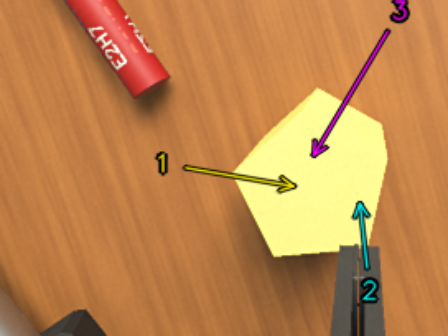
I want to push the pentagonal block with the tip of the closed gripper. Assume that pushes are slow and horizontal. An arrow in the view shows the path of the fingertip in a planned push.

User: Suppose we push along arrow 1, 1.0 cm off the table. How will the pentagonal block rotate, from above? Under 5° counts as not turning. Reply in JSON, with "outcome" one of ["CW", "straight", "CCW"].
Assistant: {"outcome": "CCW"}
